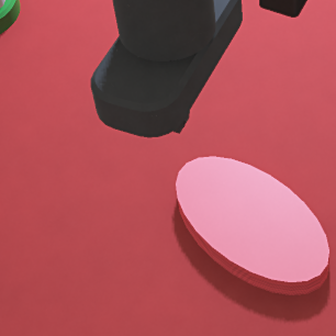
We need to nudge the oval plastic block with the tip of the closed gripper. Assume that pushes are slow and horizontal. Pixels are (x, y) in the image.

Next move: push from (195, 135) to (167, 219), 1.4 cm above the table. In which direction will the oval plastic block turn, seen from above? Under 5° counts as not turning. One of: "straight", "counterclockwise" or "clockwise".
counterclockwise

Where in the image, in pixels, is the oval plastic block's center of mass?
(251, 223)

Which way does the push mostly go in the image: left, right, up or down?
down
